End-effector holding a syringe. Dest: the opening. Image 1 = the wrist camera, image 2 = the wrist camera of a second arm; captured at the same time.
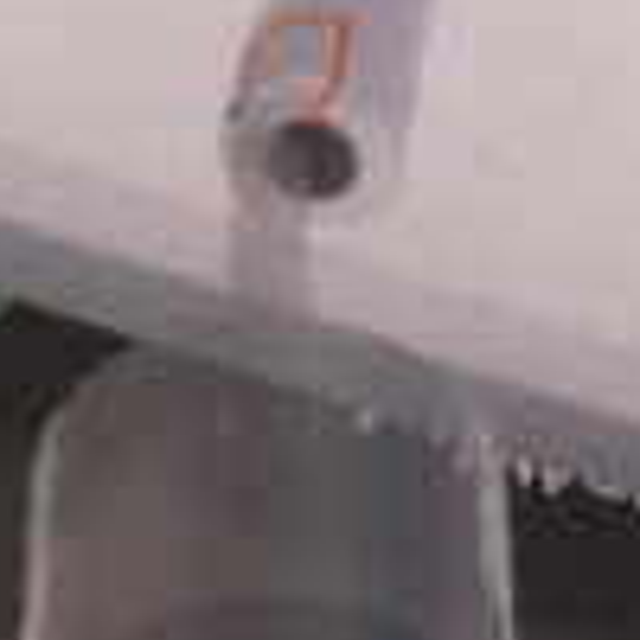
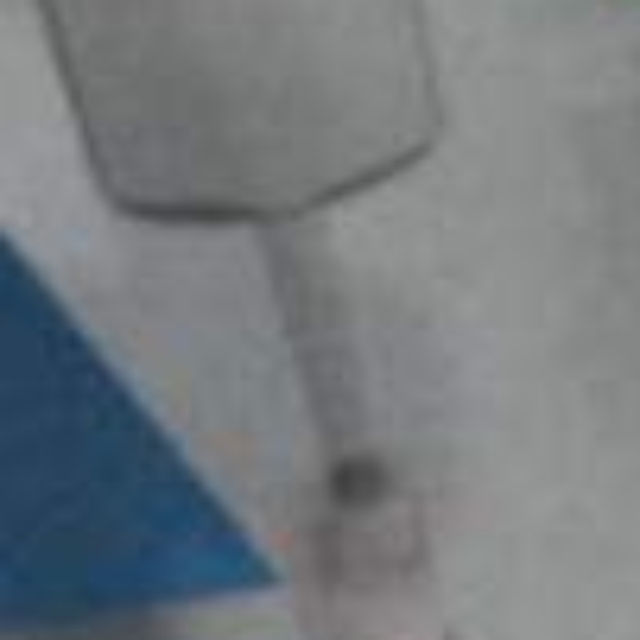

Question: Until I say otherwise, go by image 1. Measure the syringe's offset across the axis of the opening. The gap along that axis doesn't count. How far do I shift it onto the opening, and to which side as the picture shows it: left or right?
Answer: 2 mm to the right
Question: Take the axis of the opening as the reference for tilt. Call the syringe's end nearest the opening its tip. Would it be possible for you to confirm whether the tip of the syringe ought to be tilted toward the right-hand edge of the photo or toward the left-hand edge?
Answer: It ought to be tilted toward the right-hand edge.
